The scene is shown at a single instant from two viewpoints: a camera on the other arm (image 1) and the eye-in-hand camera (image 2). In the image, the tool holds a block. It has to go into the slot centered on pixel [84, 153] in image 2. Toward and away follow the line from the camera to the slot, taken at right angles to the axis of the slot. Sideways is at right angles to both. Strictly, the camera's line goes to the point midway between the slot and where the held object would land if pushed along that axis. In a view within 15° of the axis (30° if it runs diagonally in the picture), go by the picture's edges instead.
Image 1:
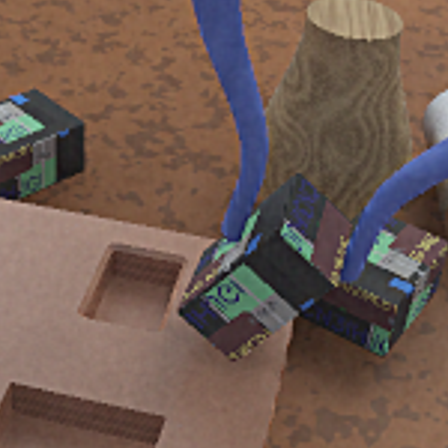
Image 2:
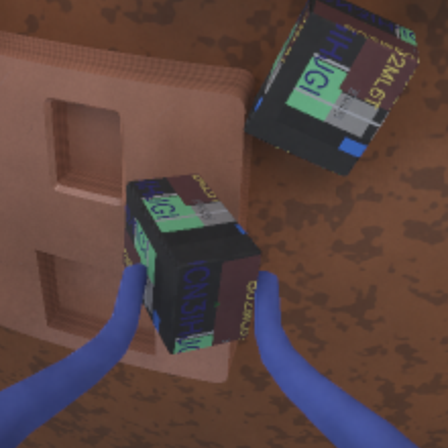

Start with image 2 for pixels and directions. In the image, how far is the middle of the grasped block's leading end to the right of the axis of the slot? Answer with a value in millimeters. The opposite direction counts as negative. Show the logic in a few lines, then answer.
Leading end at (160, 220), slot at (84, 153)
Gap along the axis ≈ 8.5 mm
Pushed straight in, it lands at (170, 202)
Its miss has a component of 98.2 px to the right
Scale that way ≈ 3.77 px/mm
Offset = 98.2 / 3.77 = 26.0 mm
Answer: 26.0
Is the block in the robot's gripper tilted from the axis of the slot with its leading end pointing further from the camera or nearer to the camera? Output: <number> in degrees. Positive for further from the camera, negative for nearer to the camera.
21
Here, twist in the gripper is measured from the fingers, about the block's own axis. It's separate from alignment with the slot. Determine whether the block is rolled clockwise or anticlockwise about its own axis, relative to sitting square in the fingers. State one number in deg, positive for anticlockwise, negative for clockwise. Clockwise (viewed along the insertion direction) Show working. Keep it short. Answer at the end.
Across its leading end, its midline runs from (126, 224) to (193, 216)
Square in the fingers, that would run from (126, 226) to (193, 214)
So it's rolled about 3° clockwise
Answer: -3
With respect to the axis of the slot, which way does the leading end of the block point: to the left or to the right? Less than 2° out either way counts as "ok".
left
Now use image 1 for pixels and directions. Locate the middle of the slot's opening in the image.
(134, 285)
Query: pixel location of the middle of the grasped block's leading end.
(217, 305)
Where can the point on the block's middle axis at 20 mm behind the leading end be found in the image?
(273, 261)
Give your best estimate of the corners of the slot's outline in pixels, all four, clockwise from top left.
(113, 245), (183, 259), (157, 328), (82, 313)
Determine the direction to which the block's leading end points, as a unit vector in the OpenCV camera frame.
[-0.62, 0.55, 0.56]
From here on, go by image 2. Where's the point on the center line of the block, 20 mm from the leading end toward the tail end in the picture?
(189, 266)
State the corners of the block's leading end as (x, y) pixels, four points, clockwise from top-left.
(128, 181), (197, 173), (189, 254), (124, 264)
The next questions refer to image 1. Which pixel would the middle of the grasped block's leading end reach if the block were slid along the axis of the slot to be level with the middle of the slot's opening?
(214, 330)
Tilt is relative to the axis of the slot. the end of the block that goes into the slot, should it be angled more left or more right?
right
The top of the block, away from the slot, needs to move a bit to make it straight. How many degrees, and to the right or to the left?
36° to the left
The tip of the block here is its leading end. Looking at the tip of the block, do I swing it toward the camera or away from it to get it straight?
Toward
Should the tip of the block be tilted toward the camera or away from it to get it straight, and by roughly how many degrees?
Toward the camera, 4°
